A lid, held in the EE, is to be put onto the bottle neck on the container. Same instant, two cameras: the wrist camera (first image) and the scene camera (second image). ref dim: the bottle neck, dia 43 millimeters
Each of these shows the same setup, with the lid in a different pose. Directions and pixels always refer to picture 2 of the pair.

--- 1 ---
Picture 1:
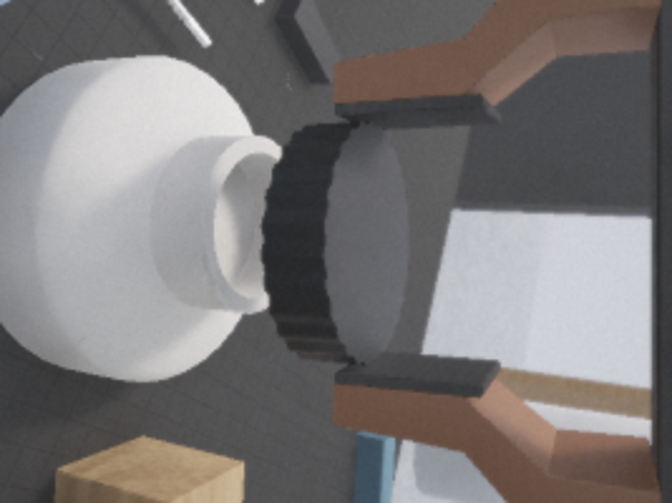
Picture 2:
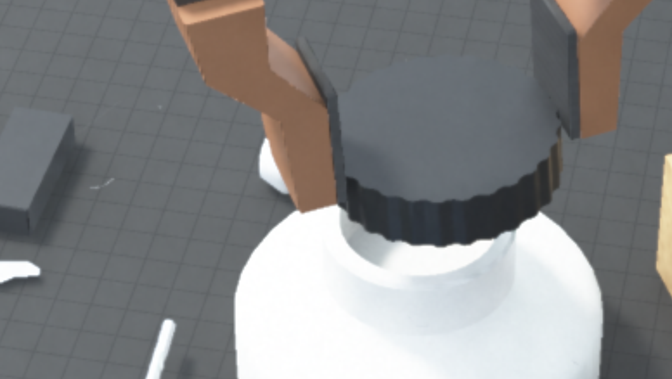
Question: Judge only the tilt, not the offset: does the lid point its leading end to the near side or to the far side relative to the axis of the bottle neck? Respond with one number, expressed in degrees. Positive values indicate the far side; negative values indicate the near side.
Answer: -3
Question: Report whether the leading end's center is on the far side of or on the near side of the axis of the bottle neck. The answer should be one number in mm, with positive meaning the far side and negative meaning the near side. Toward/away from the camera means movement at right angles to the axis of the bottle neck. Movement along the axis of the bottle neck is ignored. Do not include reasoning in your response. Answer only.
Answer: -8.6
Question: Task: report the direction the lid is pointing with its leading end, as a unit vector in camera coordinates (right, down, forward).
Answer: [0.09, 0.80, 0.59]

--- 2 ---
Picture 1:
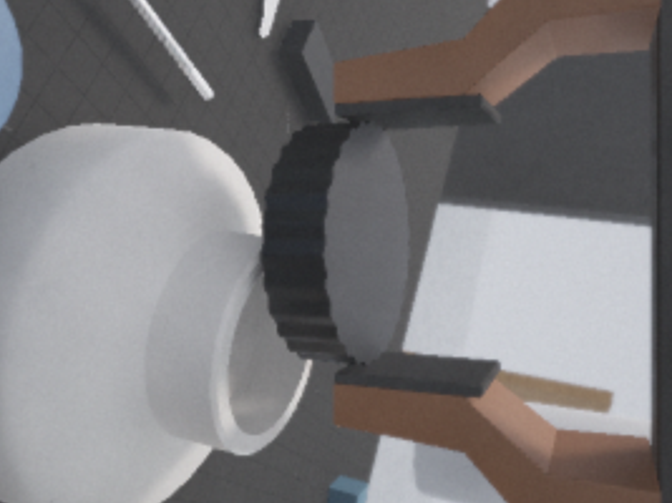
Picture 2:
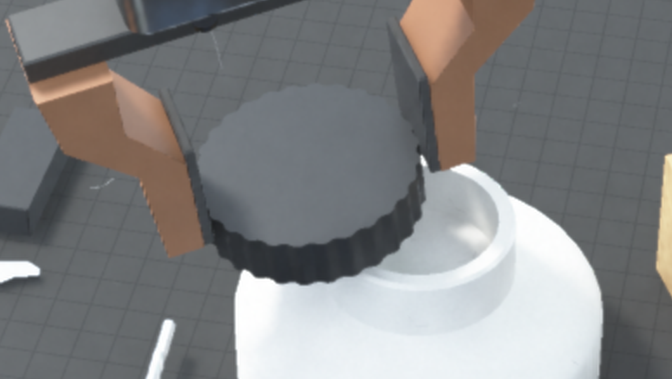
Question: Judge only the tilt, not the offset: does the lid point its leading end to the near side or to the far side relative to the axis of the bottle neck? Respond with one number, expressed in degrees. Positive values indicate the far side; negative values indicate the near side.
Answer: 3
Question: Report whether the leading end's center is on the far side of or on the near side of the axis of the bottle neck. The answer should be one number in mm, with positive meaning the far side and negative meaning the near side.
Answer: 2.5
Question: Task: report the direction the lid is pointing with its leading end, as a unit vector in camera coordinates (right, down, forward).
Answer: [0.13, 0.73, 0.67]

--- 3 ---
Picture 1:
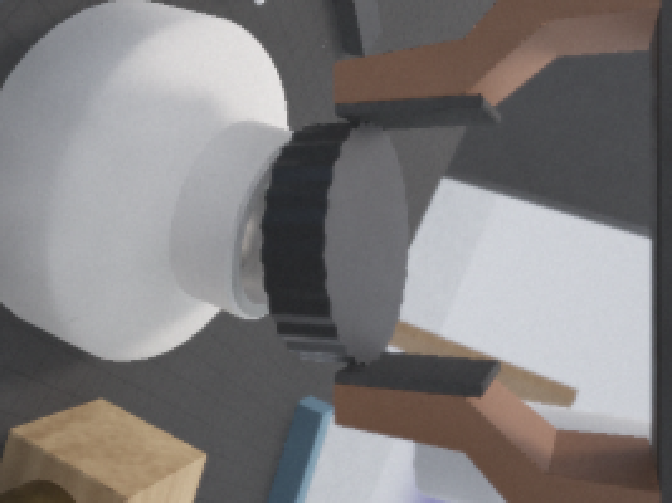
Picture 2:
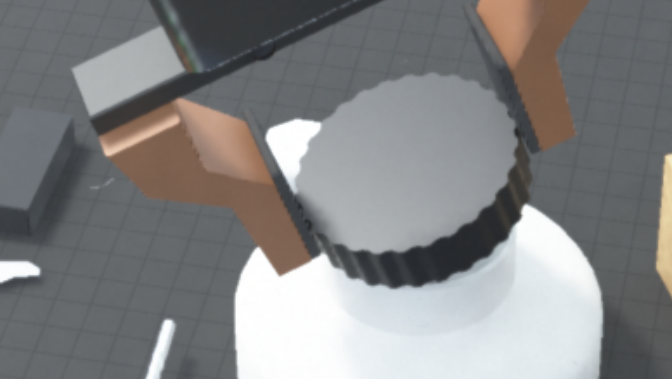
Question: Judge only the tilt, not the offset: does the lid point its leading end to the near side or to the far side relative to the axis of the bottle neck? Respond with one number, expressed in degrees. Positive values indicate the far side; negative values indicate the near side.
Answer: 7
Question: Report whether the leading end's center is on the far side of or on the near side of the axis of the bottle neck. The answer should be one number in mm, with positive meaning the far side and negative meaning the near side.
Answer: -3.8
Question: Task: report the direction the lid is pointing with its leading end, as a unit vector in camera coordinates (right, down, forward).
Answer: [0.31, 0.66, 0.68]
